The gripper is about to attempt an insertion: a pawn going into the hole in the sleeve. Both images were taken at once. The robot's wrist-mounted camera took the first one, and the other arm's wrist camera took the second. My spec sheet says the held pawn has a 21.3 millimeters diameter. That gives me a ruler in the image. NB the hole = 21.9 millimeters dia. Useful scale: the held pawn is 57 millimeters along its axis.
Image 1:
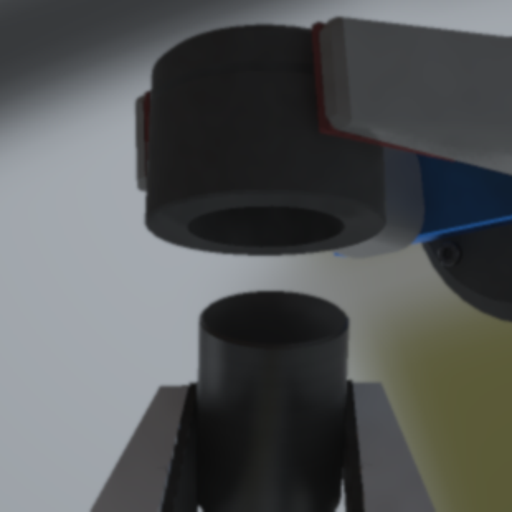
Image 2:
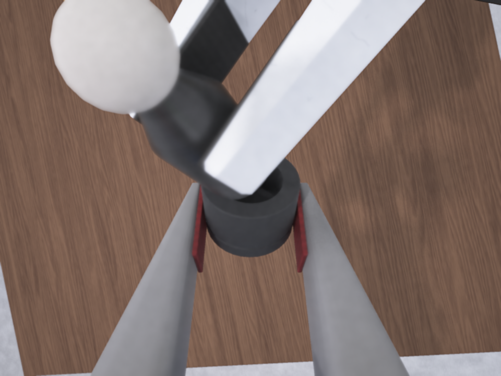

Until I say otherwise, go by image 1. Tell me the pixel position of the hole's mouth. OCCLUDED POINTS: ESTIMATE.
(266, 228)
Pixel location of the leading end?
(274, 315)
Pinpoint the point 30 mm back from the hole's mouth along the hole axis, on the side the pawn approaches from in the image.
(265, 454)
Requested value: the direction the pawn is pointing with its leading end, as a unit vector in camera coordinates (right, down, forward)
[0.04, -0.98, -0.18]
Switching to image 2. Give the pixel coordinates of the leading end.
(237, 165)
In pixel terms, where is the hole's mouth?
(250, 178)
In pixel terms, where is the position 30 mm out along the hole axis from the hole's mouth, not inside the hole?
(253, 98)
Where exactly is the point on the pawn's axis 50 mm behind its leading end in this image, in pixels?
(105, 40)
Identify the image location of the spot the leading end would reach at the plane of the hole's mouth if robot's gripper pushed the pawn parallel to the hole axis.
(238, 190)
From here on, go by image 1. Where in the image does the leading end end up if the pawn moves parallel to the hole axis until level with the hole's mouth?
(274, 240)
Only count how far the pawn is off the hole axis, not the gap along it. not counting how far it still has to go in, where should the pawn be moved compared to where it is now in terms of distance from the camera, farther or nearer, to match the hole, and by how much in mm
nearer, 7 mm
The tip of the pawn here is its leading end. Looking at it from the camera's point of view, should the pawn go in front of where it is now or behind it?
front
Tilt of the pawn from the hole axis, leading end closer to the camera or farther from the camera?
closer
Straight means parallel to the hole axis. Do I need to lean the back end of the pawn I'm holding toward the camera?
Yes.
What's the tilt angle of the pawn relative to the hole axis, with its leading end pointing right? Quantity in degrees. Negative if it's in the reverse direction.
2
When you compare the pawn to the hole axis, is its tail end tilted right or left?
left
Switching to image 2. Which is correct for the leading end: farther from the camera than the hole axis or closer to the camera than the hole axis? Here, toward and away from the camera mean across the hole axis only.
closer
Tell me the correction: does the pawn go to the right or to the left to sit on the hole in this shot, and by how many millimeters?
To the right, 4 millimeters
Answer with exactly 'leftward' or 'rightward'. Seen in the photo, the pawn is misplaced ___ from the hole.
leftward
